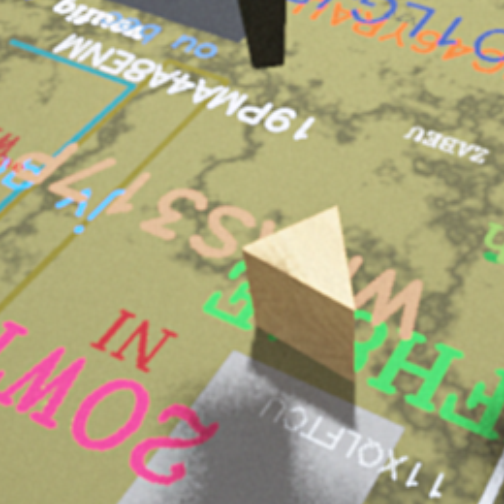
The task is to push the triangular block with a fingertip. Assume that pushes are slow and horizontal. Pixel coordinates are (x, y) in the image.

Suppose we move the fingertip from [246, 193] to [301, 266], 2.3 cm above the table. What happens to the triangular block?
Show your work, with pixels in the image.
In the image, it goes mostly down.
The center of mass is at [313, 293]. Projected to the push's height, it's at [312, 283].
The push's line passes through the center of mass.
Pushing down, through the center of mass, slides it with almost no turn.
Answer: It slides along with almost no turn.
